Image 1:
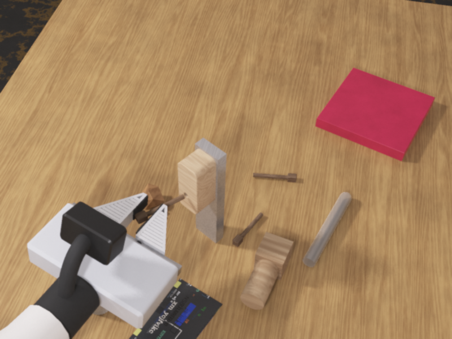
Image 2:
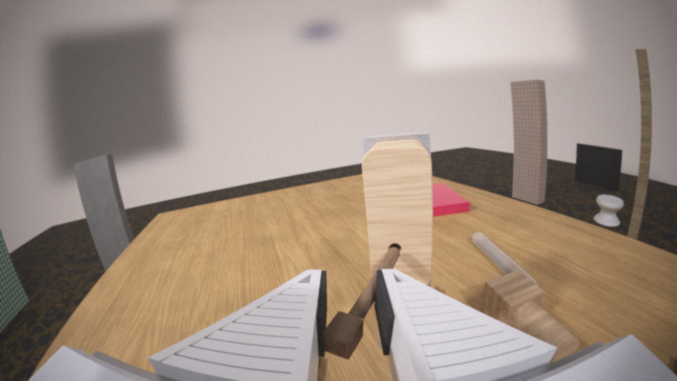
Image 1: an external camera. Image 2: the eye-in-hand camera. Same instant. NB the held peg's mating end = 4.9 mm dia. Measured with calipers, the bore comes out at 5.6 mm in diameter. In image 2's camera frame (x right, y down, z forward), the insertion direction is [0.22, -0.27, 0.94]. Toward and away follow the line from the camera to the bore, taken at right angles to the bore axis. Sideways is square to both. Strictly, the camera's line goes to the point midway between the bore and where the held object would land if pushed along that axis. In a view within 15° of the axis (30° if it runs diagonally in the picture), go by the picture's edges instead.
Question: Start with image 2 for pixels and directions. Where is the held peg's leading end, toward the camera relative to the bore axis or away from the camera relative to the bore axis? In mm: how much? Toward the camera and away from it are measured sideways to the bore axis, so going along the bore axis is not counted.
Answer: 0.2 mm toward

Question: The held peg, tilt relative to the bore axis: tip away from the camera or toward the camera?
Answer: Toward

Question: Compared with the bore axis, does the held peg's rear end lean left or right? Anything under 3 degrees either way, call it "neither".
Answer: Left

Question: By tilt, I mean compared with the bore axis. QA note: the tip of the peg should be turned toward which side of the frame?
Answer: Left
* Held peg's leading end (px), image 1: [183, 196]
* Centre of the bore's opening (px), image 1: [185, 194]
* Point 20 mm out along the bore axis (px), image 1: [171, 206]
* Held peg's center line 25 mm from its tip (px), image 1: [161, 207]
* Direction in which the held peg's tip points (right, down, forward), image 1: [0.84, -0.41, 0.36]
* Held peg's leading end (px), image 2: [394, 252]
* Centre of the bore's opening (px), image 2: [394, 249]
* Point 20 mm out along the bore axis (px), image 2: [392, 276]
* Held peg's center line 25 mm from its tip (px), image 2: [372, 289]
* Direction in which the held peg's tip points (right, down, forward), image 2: [0.45, -0.31, 0.84]
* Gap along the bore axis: 3.1 mm
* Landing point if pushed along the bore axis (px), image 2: [394, 249]
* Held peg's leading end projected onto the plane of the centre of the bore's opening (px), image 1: [185, 194]

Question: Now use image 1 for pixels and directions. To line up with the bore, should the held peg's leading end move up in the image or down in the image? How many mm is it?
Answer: 0.1 mm down
